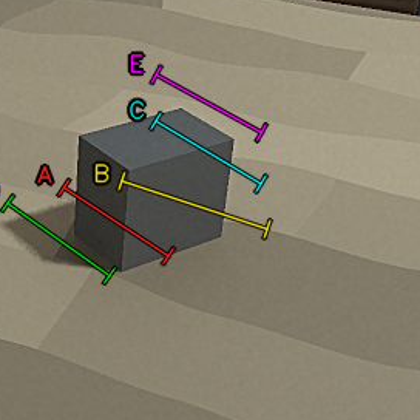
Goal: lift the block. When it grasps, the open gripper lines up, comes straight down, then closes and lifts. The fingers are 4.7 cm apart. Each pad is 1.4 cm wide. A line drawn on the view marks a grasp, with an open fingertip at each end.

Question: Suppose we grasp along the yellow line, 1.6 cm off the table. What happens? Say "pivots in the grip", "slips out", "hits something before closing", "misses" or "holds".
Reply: hits something before closing
